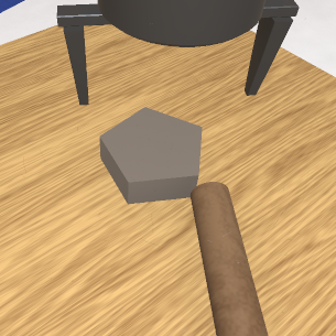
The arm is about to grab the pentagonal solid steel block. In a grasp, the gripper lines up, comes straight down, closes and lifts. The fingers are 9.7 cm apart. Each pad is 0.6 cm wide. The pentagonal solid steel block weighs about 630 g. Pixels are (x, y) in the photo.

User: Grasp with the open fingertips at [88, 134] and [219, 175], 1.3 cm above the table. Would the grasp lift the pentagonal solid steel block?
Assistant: Yes.
